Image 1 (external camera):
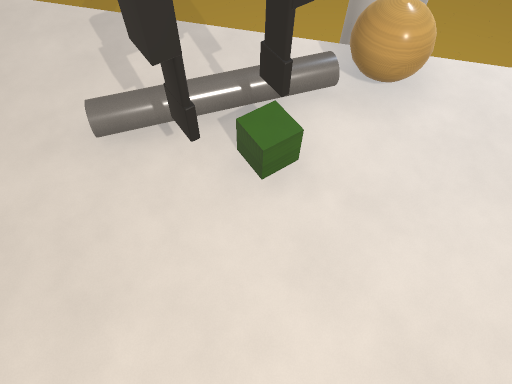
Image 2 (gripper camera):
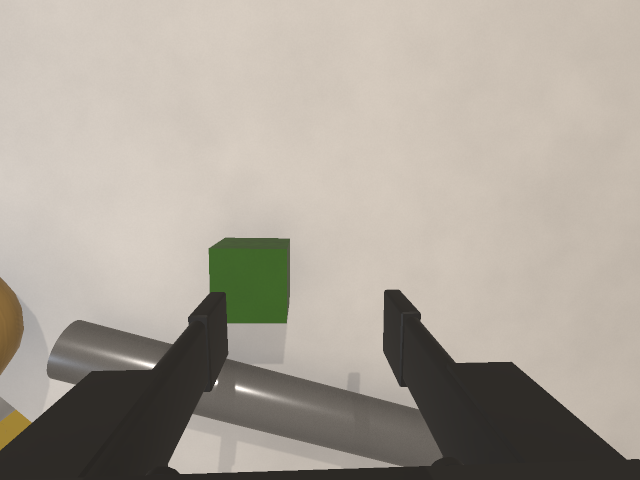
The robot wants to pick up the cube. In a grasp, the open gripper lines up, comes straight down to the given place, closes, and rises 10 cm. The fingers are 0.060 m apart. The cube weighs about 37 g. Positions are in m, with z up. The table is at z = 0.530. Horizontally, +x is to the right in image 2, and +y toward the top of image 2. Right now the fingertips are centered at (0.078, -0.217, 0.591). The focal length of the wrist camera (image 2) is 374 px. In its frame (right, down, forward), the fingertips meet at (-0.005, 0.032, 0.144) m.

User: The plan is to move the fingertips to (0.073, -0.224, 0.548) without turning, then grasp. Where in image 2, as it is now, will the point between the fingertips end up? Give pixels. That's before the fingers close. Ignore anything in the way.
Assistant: (296, 303)

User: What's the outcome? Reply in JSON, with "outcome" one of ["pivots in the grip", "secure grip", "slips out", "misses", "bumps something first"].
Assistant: {"outcome": "bumps something first"}

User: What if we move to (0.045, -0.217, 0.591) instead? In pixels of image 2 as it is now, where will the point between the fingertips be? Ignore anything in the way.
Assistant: (218, 323)

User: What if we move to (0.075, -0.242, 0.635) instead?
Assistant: (296, 464)

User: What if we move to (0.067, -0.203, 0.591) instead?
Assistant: (276, 287)

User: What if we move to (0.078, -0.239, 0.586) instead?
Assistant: (306, 369)

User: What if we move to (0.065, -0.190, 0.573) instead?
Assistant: (275, 244)

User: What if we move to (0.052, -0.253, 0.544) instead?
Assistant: (255, 356)
